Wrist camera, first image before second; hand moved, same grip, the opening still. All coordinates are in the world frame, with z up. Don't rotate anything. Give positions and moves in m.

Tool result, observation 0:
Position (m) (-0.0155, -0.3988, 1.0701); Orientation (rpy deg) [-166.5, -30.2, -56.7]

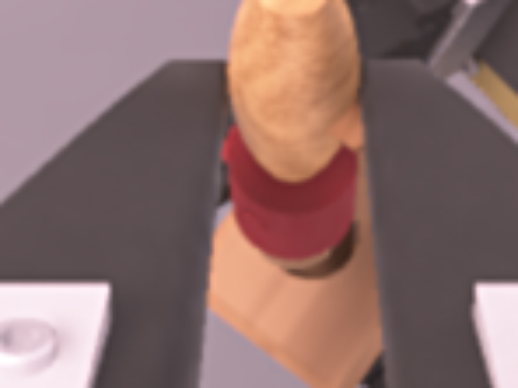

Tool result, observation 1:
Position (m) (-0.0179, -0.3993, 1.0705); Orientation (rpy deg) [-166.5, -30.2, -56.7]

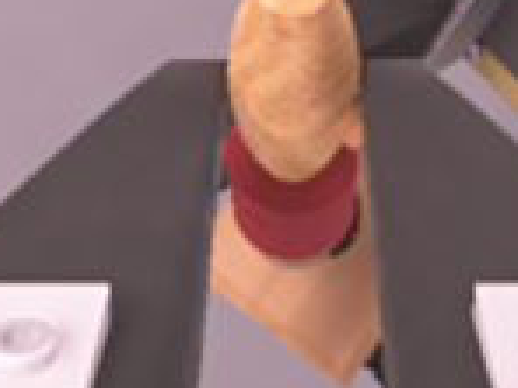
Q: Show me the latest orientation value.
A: [-166.5, -30.2, -56.7]
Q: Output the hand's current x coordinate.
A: -0.0179 m
